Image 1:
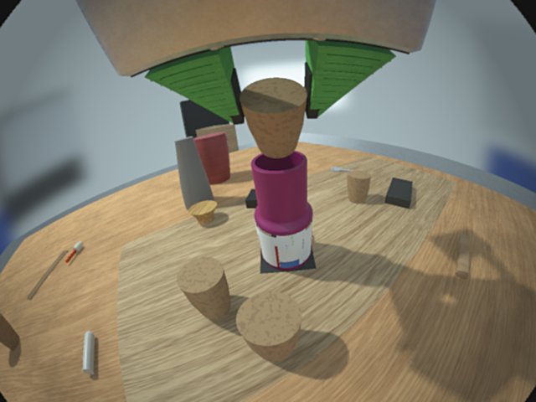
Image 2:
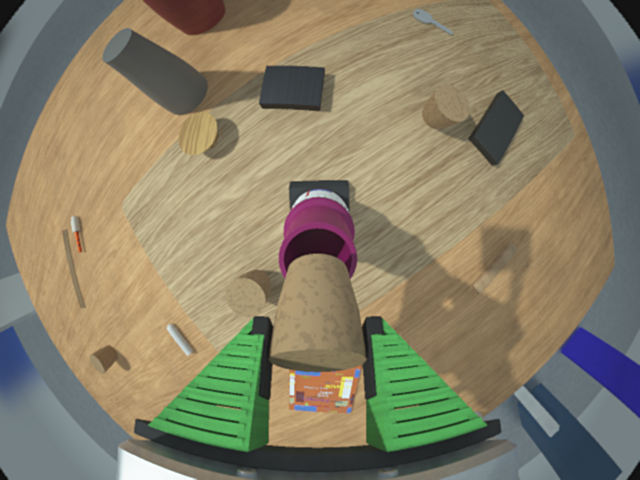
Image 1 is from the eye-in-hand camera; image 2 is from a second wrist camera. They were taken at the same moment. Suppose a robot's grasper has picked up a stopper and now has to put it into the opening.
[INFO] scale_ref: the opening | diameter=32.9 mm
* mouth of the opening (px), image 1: (278, 159)
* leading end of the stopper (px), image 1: (277, 142)
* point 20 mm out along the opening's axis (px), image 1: (275, 131)
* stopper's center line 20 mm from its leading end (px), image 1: (275, 120)
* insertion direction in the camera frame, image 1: [0.12, 0.77, 0.62]
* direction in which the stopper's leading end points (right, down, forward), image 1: [0.10, 0.39, 0.92]
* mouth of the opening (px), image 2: (317, 261)
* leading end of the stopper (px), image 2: (317, 272)
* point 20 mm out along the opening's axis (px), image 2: (316, 281)
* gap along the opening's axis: 12.2 mm
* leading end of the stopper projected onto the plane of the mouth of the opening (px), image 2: (318, 261)
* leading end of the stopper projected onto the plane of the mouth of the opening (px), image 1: (279, 159)

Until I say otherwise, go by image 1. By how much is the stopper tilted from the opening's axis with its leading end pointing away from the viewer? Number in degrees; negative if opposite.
28

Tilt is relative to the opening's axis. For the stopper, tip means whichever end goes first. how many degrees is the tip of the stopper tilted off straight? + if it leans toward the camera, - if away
-28°

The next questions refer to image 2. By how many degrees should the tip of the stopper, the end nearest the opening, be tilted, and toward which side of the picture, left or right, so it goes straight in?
2° to the right

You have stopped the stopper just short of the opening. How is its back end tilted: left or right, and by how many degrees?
Right, 2°
